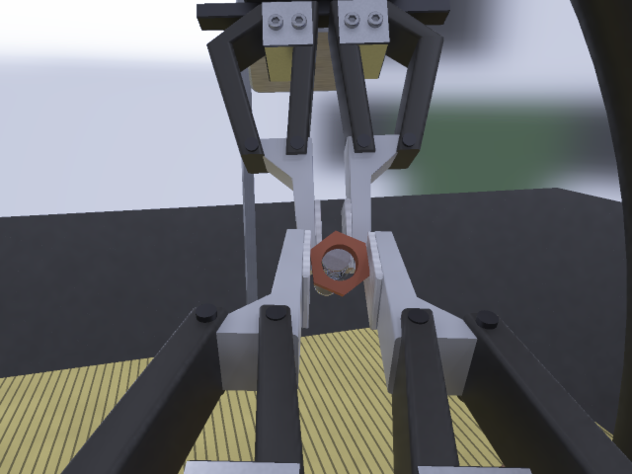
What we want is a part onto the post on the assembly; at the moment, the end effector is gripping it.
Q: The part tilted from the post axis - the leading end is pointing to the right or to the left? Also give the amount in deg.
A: 0°
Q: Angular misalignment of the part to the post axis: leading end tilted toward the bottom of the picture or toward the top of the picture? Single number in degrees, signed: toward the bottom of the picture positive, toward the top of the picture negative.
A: 0
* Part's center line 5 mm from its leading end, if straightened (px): [339, 263]
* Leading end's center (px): [338, 266]
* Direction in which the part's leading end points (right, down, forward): [-0.01, 0.18, 0.98]
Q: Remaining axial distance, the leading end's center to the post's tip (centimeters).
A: Hard to tell when looking along the axis: roughly 0 to 0.9 cm. A side view would help.
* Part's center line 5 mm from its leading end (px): [339, 264]
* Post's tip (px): [336, 256]
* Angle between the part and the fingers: 41°
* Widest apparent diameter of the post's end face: 31 px
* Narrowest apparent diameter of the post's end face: 30 px
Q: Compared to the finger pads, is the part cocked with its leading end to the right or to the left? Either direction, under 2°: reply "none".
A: none
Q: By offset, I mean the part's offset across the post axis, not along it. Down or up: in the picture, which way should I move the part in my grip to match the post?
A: up
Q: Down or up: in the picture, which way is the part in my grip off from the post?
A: down
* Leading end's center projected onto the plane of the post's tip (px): [337, 268]
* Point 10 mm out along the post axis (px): [338, 251]
